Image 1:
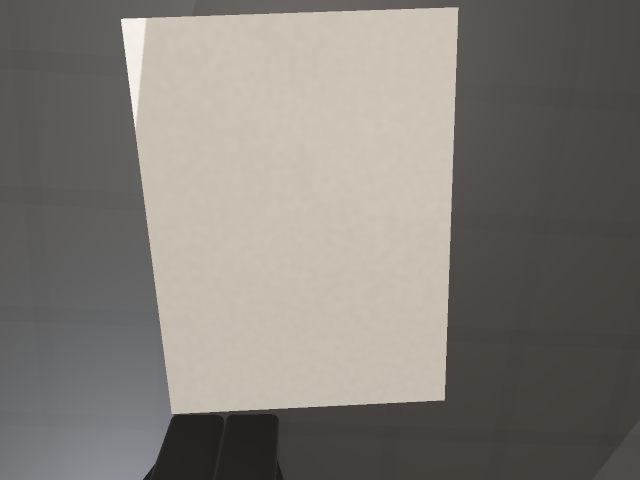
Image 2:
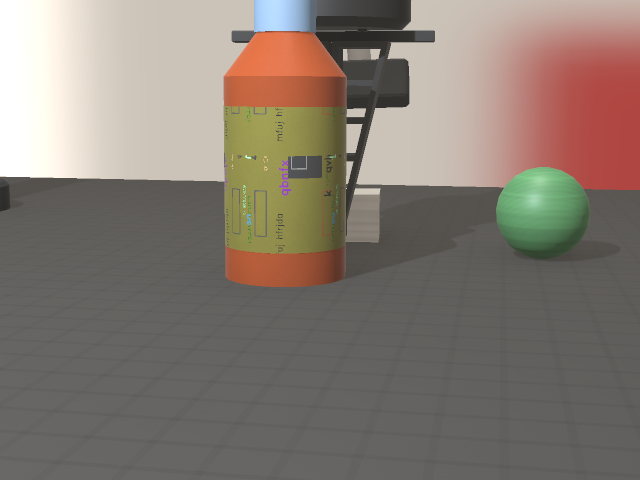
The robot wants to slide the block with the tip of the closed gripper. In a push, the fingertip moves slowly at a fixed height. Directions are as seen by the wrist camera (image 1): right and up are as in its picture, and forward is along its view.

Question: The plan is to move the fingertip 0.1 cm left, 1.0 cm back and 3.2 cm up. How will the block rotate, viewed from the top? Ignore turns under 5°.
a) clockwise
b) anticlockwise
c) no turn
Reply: a
